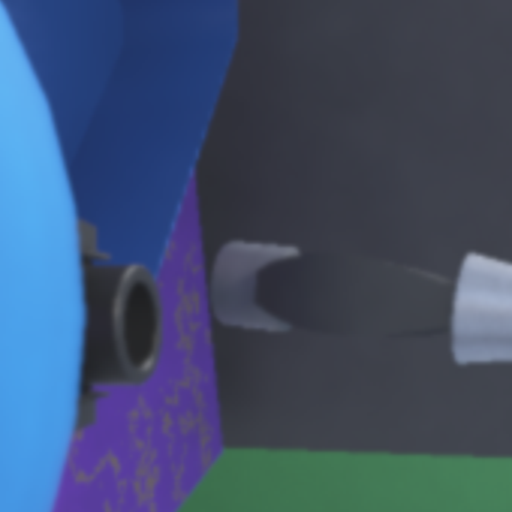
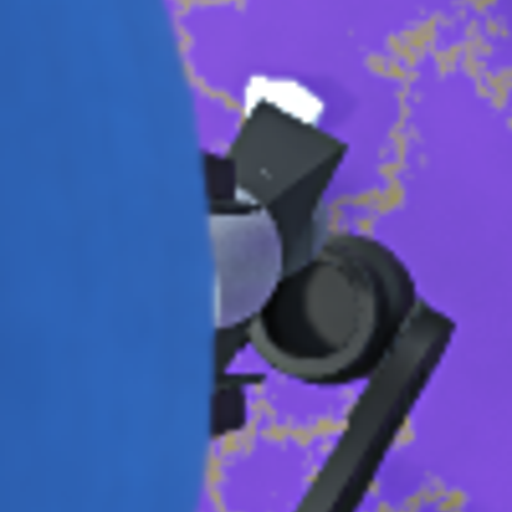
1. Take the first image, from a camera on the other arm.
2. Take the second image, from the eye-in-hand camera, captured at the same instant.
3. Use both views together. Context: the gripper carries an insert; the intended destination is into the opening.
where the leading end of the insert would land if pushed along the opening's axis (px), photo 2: [300, 224]
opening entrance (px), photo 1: [141, 325]
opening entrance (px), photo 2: [308, 309]
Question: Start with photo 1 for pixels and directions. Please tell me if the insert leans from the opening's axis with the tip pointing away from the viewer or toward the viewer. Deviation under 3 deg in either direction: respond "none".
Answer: away
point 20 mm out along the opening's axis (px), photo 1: [262, 324]
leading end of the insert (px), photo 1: [227, 282]
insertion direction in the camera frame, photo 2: [0.19, -0.01, 0.98]
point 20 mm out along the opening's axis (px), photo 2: [270, 312]
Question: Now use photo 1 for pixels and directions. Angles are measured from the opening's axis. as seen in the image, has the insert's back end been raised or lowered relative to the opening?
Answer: it's been lowered.
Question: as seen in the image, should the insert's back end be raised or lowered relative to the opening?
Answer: it should be raised.
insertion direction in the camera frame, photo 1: [-0.95, 0.00, 0.30]
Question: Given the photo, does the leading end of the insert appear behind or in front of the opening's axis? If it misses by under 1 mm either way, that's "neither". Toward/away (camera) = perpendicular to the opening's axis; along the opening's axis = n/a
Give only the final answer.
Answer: behind
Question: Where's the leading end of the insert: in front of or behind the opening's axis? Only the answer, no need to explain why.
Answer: behind
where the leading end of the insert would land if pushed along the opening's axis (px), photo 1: [164, 283]
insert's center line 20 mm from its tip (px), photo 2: [246, 237]
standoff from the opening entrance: 11.1 mm
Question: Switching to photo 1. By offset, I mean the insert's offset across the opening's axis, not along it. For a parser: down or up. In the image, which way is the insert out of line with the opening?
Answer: up
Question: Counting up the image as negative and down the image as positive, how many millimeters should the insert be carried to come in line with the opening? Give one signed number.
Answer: +6.7 mm
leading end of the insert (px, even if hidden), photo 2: [279, 221]
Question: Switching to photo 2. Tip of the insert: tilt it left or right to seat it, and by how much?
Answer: Right by 3°
